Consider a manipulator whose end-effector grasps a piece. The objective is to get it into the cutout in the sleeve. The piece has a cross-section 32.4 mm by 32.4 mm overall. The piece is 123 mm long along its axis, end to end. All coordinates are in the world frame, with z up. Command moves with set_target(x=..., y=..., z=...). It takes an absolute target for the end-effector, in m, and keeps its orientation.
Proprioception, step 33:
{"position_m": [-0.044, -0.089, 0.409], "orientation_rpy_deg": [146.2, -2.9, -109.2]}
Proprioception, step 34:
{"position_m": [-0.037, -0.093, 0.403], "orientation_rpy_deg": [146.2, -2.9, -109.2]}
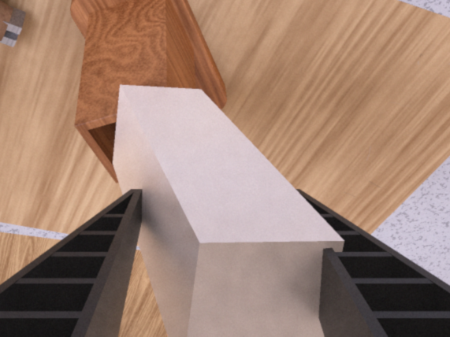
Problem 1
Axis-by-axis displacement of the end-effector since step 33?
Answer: [0.007, -0.004, -0.006]

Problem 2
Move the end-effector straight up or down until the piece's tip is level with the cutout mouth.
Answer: set_target(x=-0.037, y=-0.093, z=0.392)

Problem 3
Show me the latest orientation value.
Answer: [146.2, -2.9, -109.2]

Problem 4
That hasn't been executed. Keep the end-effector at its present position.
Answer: set_target(x=-0.037, y=-0.093, z=0.403)
